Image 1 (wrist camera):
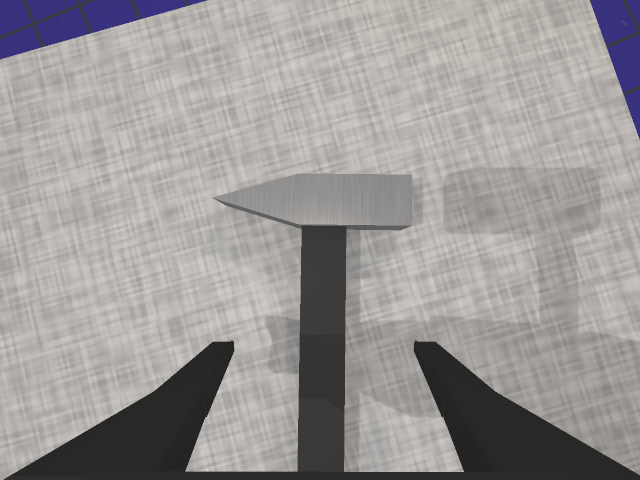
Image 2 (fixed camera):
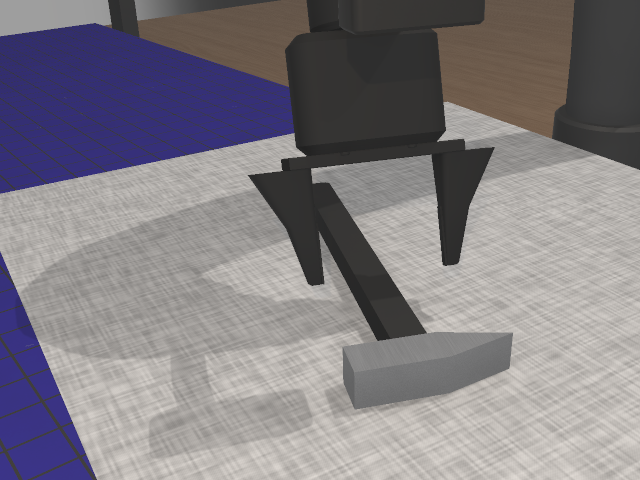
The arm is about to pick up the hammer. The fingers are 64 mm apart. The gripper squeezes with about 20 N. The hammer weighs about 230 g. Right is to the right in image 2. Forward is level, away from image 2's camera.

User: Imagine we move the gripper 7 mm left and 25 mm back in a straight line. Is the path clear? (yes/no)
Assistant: yes
